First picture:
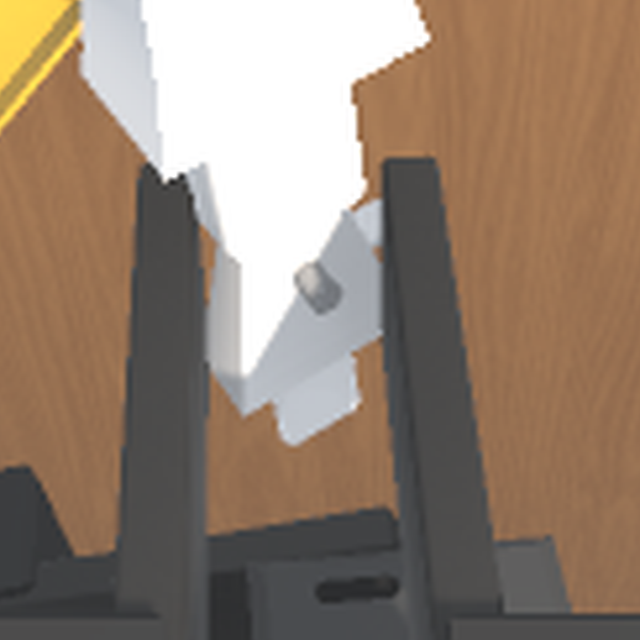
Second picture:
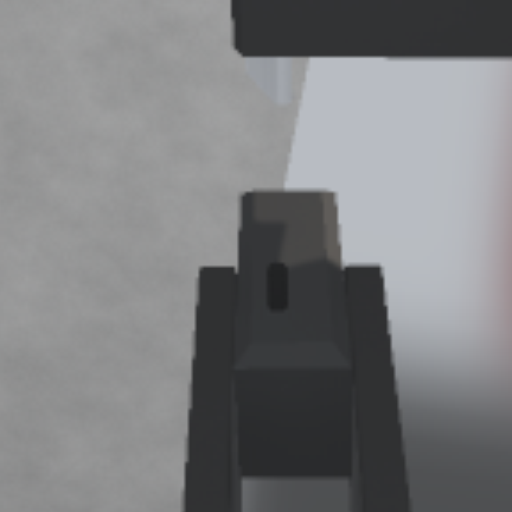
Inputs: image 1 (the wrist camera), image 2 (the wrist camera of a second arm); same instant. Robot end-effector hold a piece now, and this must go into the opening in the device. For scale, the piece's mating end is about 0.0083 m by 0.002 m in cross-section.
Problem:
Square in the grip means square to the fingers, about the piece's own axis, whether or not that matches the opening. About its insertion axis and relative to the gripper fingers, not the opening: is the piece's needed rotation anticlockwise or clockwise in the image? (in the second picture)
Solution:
clockwise
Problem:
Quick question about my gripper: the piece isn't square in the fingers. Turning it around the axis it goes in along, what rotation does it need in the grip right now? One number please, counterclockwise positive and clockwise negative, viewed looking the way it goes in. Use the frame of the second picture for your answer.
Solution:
-31°
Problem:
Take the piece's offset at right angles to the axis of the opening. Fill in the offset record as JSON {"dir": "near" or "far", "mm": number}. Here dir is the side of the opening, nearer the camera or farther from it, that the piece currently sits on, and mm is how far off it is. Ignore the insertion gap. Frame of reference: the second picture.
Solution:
{"dir": "near", "mm": 1.8}
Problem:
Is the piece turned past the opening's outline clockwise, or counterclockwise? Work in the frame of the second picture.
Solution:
counterclockwise
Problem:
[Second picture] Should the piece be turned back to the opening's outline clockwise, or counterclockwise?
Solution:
clockwise
